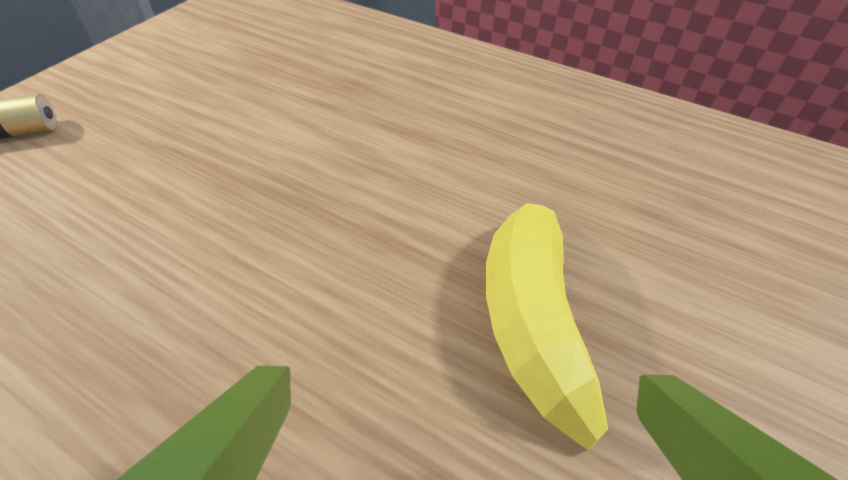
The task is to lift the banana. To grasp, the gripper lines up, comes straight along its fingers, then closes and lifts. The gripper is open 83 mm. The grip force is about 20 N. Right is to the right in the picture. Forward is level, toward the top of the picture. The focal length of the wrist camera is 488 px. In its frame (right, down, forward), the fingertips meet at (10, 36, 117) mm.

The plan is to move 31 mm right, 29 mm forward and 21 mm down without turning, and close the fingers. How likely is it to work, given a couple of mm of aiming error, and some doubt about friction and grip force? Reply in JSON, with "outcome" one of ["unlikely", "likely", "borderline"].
{"outcome": "borderline"}
